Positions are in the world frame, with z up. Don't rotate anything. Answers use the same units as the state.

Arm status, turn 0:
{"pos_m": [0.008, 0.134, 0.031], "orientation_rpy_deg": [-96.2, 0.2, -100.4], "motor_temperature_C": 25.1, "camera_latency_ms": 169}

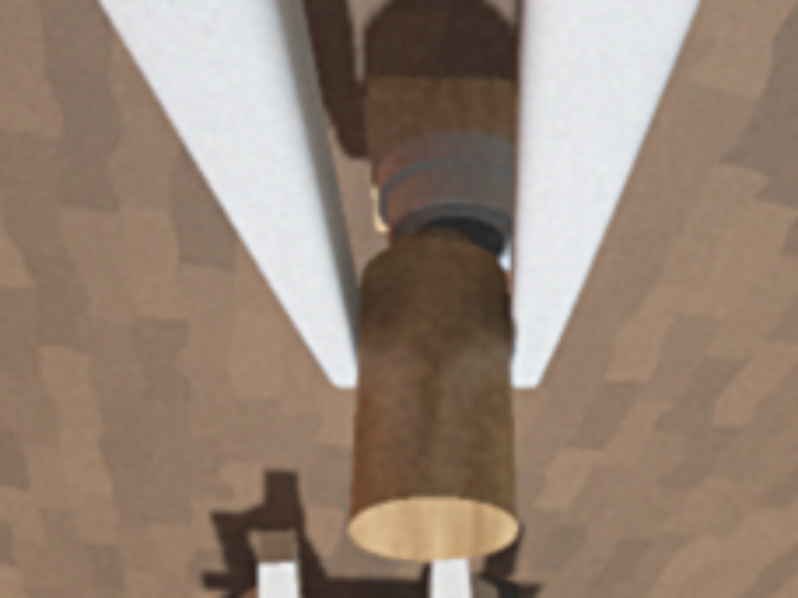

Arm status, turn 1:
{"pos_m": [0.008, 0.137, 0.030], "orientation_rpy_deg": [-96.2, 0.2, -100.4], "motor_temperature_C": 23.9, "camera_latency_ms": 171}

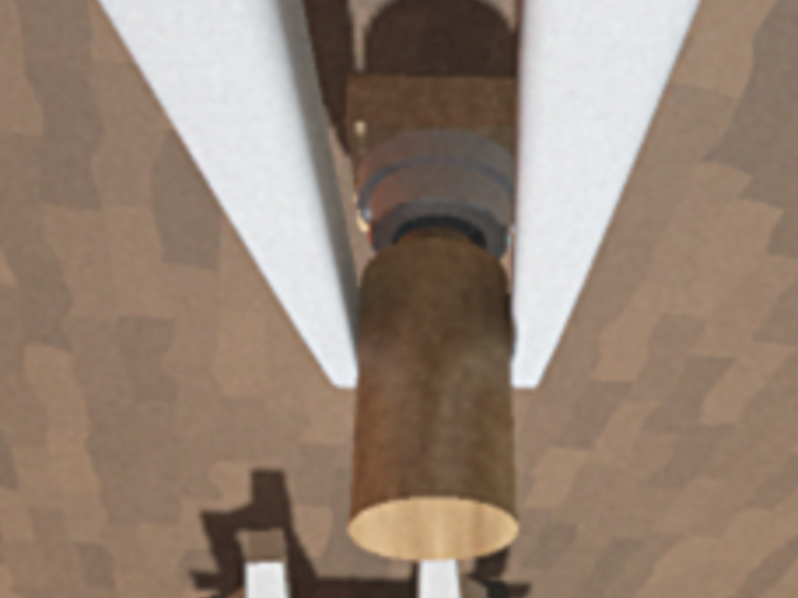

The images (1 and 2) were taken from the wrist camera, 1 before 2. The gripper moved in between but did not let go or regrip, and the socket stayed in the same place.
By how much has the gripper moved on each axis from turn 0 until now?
[0.000, 0.003, -0.001]

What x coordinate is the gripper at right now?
0.008 m

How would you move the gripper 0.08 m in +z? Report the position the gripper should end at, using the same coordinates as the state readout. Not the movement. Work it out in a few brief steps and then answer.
Now at [0.008, 0.137, 0.030]
Move by [0.000, 0.000, 0.080]
x: 0.008 + 0.000 = 0.008
y: 0.137 + 0.000 = 0.137
z: 0.030 + 0.080 = 0.110
=> [0.008, 0.137, 0.110]

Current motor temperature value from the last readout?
23.9 C
